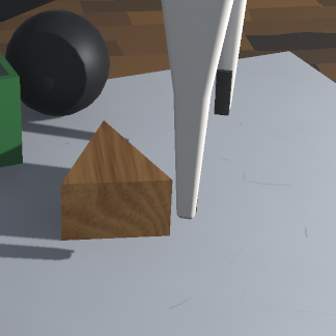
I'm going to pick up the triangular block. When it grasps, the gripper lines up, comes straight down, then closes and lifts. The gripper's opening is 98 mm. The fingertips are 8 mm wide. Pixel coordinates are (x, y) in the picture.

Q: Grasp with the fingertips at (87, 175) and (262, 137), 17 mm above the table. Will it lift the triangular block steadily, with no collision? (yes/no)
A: no
